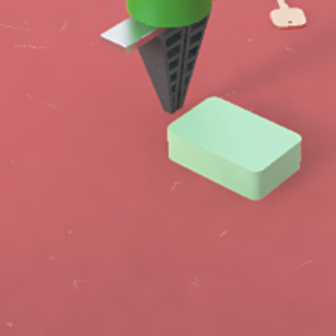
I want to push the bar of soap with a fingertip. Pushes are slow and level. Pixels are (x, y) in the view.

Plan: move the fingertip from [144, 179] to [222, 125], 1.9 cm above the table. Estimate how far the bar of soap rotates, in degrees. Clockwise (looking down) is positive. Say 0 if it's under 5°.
34
